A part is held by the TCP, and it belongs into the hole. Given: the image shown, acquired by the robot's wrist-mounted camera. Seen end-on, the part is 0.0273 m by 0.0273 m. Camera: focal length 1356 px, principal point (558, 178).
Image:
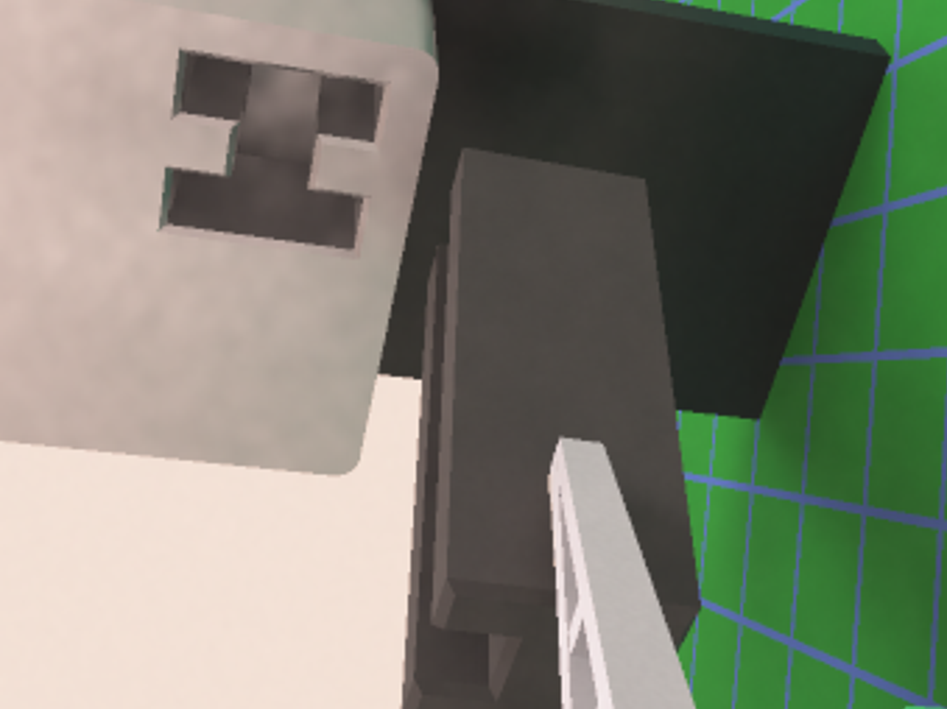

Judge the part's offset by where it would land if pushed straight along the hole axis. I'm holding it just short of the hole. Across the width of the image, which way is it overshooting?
To the right.

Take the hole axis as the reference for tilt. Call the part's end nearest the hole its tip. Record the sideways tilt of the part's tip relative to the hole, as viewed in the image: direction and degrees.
Right, 4°

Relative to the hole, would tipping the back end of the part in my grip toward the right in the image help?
Yes

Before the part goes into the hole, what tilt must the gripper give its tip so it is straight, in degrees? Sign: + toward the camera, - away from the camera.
-11°

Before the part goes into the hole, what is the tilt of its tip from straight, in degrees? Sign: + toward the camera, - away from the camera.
+11°

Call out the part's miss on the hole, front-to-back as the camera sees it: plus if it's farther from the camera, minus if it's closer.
+11.0 mm

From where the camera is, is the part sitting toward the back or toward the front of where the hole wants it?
back

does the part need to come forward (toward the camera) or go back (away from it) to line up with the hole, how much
forward, 11.0 mm
